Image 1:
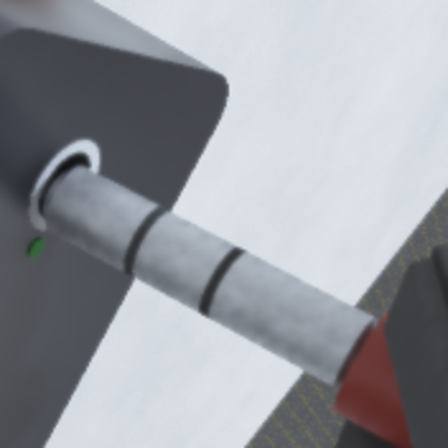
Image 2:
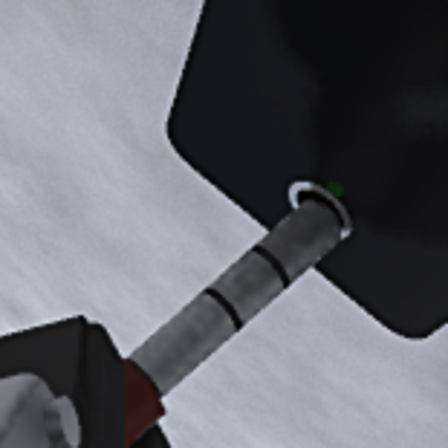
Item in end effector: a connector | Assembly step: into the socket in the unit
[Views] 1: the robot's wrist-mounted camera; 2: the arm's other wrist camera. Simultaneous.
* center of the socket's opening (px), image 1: x=64, y=185
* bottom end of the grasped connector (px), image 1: x=57, y=194
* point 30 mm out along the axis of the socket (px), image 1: x=343, y=373
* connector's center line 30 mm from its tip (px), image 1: x=365, y=358
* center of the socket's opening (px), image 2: x=319, y=210
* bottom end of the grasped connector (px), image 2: x=326, y=217
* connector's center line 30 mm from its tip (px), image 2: x=138, y=383
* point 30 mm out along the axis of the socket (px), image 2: x=158, y=395
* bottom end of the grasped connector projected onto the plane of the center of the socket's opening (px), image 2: x=329, y=214
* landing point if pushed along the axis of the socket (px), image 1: x=54, y=191
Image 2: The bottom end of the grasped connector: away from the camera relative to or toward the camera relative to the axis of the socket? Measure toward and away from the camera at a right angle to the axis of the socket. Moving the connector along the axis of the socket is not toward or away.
toward
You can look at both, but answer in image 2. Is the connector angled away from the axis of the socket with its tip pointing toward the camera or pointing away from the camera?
toward
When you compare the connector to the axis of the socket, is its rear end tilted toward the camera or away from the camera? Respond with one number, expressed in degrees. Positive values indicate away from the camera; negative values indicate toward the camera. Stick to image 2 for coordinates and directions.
4.0
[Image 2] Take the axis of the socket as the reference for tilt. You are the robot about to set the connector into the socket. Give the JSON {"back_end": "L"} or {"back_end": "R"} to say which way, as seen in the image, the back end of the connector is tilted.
{"back_end": "L"}
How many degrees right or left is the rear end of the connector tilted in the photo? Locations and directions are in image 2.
7.5° left.
